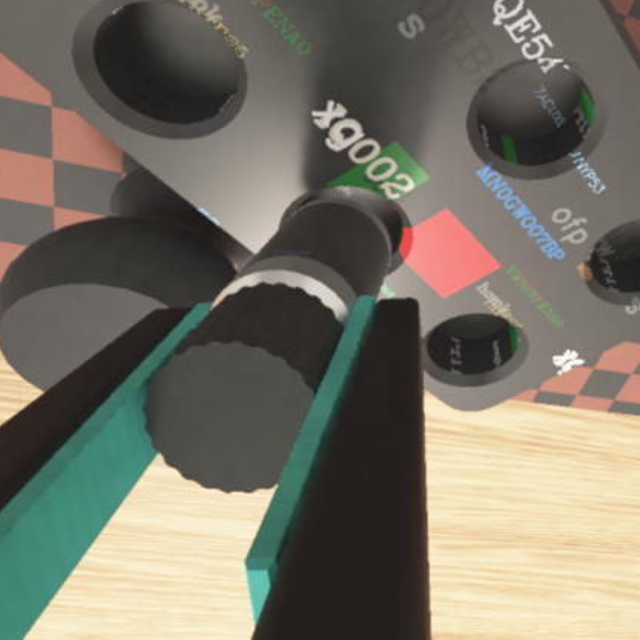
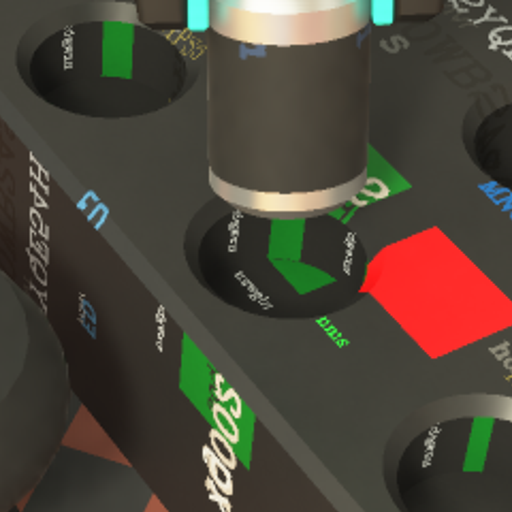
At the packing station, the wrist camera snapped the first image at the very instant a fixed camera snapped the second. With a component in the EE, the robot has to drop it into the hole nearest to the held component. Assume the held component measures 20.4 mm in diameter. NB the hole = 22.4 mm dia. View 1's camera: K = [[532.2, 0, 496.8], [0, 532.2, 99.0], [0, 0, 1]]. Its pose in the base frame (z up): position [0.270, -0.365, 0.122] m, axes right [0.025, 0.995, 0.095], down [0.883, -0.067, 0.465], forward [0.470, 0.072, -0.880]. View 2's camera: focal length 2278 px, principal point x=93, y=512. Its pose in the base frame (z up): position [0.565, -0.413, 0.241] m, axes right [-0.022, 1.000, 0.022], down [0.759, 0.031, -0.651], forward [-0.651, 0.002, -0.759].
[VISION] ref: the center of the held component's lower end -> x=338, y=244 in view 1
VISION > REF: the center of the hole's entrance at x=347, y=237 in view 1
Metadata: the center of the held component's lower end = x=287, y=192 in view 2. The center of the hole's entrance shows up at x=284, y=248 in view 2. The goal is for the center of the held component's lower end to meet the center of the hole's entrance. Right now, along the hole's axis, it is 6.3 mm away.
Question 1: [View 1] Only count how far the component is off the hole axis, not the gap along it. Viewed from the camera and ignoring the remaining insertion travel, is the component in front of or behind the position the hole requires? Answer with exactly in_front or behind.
in_front

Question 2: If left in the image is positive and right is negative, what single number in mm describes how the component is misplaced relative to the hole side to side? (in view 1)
+1 mm

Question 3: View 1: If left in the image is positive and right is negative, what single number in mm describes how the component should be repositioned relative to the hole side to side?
-1 mm
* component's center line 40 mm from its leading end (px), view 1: x=240, y=406

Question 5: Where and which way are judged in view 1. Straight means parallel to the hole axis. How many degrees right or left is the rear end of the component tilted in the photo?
9° left.
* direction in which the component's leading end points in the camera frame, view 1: [-0.01, -0.19, 0.98]
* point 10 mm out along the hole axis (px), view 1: x=338, y=275
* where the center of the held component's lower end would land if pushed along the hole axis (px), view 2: x=283, y=228
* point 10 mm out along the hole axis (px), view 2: x=290, y=190
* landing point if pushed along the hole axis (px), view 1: x=344, y=222
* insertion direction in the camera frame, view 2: [-0.02, 0.65, 0.76]

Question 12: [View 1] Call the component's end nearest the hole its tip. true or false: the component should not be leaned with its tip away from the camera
true
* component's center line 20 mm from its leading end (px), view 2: x=288, y=45

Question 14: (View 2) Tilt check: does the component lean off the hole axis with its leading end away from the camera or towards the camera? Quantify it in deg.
towards, 17°

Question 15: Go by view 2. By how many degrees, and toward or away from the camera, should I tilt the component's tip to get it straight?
17 degrees, away from the camera.

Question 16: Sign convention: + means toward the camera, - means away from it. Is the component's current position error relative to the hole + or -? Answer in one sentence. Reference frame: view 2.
The error is -.

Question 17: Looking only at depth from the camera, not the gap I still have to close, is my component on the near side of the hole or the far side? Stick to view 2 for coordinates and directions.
It's on the far side.

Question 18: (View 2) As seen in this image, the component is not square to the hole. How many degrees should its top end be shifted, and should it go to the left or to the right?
6 degrees, to the right

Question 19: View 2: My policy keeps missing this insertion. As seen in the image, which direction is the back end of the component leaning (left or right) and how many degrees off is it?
Left, 6 degrees
